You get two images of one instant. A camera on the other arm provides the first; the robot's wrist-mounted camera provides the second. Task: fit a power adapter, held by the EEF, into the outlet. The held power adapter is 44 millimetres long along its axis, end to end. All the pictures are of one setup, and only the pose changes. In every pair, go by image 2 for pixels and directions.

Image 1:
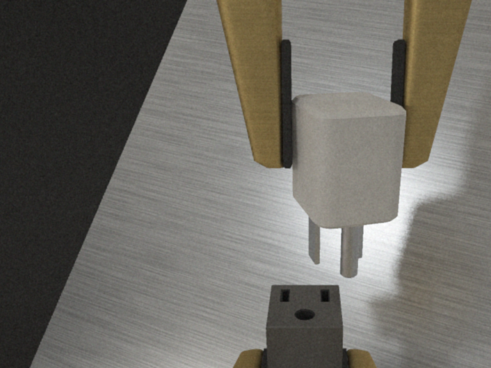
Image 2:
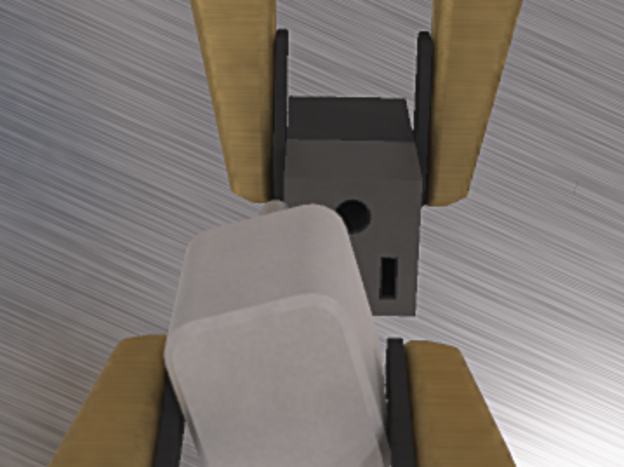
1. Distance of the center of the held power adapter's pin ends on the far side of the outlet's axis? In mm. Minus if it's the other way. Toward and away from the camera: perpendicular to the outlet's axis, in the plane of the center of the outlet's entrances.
-9

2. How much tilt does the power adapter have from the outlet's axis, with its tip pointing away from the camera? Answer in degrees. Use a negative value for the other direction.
0

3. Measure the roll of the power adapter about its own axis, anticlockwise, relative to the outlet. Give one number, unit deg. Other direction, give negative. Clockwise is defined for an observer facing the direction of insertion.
17

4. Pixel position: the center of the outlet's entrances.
x=351, y=249

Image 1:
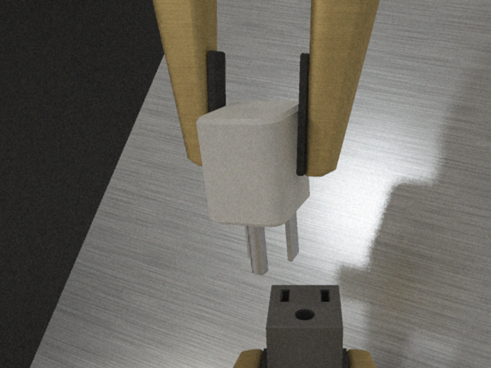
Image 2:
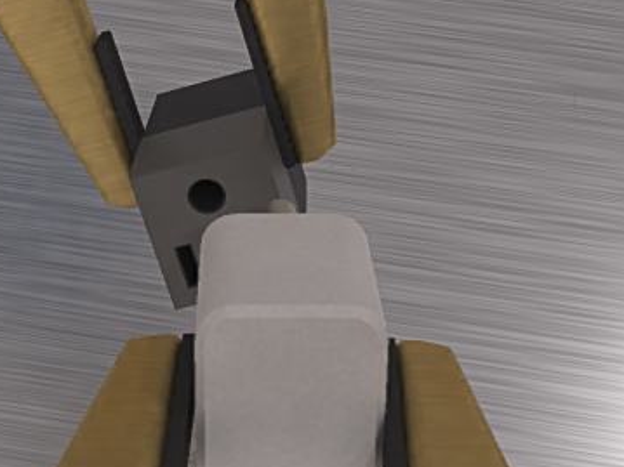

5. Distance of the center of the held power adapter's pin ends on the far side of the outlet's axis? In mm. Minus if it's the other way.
-5

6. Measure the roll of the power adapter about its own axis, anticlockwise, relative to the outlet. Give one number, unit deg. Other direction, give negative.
-17

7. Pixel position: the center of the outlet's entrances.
x=217, y=228

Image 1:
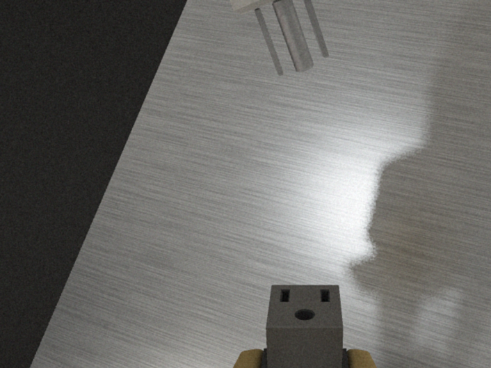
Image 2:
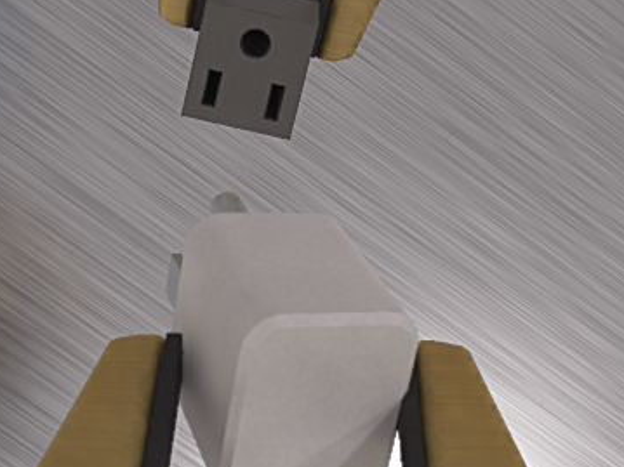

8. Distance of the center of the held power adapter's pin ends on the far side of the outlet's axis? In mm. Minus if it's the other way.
4

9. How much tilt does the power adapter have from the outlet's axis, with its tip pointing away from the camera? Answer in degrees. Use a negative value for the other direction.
-1

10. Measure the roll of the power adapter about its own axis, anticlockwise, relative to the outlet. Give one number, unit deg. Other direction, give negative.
4

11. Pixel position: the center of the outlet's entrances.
x=248, y=71

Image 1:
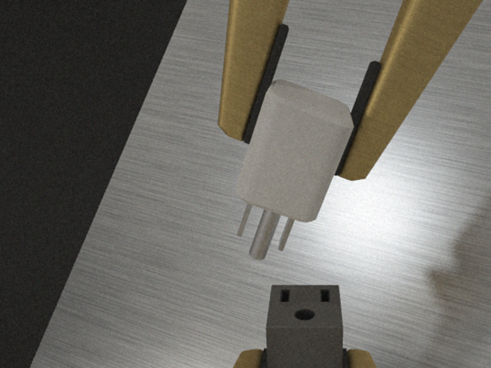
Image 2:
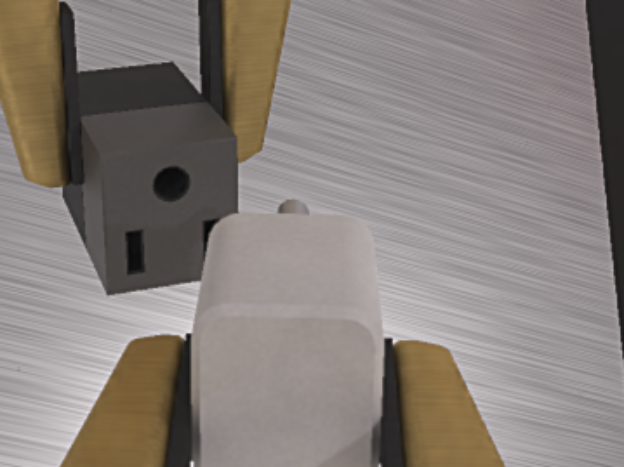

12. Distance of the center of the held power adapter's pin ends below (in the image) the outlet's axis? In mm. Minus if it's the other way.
-2

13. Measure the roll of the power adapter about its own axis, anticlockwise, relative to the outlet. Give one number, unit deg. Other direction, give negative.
-1

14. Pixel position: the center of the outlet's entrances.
x=172, y=217
